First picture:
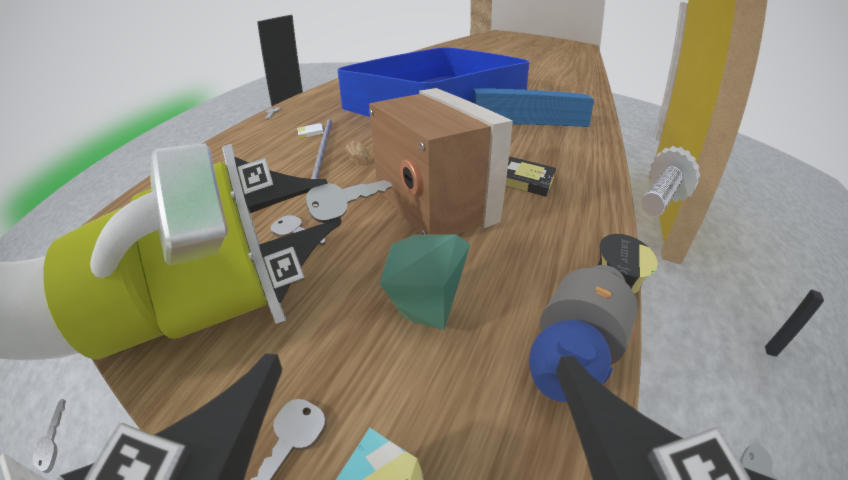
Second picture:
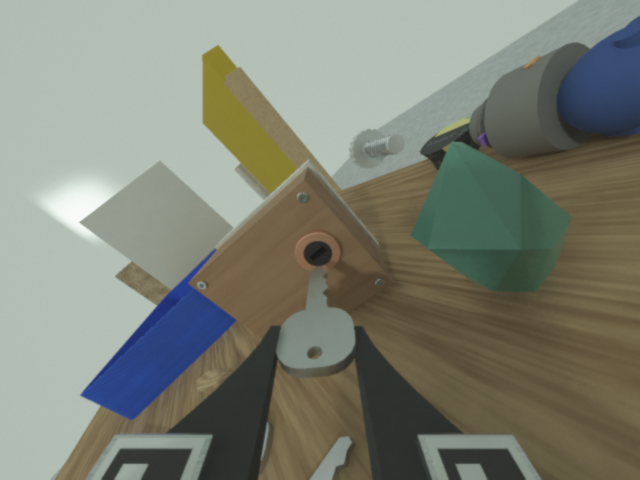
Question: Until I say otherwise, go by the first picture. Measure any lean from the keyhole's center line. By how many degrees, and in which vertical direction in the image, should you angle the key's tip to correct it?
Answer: 2.3° up

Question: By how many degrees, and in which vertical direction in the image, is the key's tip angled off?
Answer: 2.3° down

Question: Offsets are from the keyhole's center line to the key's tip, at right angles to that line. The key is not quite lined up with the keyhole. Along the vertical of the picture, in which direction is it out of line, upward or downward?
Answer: Downward

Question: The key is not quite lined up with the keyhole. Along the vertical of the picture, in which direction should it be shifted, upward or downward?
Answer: Upward

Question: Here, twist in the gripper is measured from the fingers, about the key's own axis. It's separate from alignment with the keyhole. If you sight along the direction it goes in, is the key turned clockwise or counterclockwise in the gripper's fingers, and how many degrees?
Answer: Counterclockwise, 9.9 degrees

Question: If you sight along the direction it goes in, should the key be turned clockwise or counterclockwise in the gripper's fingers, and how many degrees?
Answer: Clockwise, 9.9 degrees

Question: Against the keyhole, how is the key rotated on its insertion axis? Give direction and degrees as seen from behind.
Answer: Clockwise 31.5°
